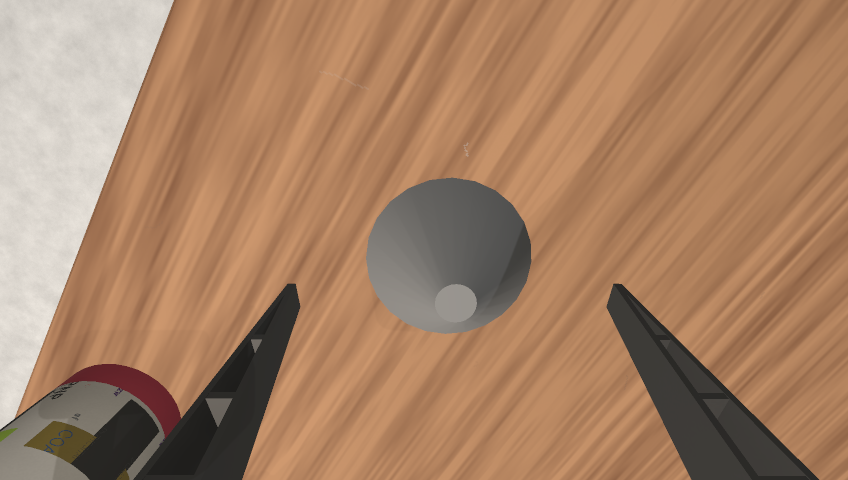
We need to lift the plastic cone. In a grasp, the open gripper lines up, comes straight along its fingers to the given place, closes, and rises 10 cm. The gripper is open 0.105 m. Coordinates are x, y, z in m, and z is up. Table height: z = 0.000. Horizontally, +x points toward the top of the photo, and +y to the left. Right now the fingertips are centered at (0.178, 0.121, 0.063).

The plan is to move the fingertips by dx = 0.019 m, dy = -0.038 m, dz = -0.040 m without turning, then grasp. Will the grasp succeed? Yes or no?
No
